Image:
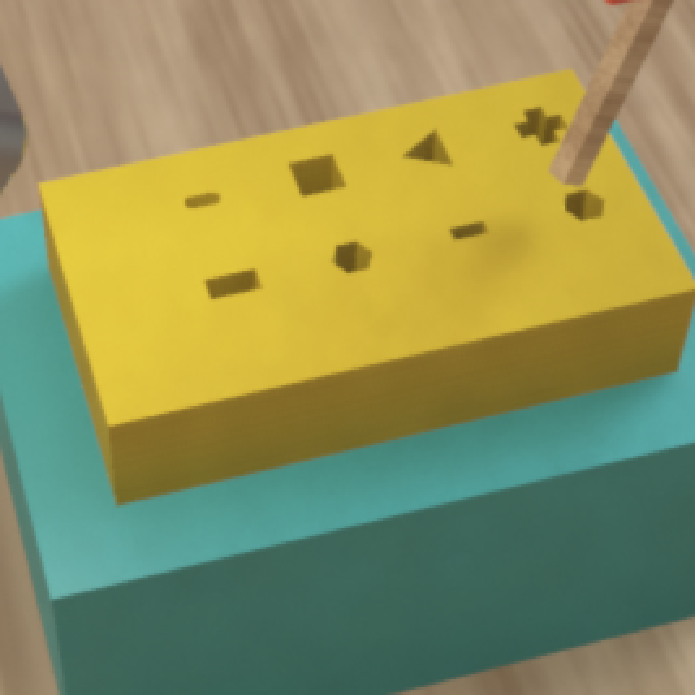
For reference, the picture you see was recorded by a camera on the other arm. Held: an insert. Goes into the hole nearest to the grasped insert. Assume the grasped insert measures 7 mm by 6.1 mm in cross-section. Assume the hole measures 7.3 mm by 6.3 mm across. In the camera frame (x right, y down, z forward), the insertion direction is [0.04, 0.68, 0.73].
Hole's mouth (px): [584, 204]
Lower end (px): [567, 174]
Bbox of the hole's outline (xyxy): [564, 189, 603, 219]
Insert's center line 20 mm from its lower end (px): [613, 78]
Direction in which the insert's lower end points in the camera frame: [-0.26, 0.79, 0.56]

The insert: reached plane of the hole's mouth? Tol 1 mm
No
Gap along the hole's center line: 8.8 mm
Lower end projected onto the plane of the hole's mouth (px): [561, 208]
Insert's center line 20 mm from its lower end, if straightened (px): [581, 90]

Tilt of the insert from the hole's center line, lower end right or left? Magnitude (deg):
13.6° left

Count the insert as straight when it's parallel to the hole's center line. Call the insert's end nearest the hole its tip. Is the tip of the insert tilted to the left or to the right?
The tip is tilted to the left.

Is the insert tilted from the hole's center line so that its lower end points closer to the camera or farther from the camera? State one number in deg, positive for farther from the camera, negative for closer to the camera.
-15.6

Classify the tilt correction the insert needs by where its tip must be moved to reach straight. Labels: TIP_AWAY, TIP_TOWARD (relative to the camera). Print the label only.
TIP_AWAY

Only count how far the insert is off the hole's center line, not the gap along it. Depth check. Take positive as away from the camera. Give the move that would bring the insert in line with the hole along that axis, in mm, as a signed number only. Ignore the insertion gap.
+1.8
